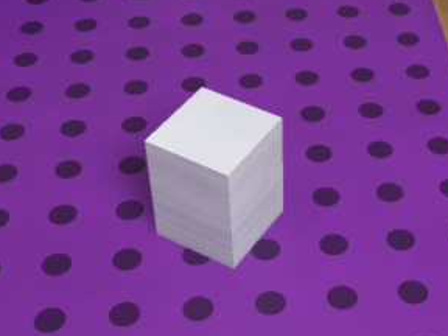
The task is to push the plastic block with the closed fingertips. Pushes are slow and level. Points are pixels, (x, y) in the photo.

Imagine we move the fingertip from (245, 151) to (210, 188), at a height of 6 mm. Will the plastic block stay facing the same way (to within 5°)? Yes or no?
No
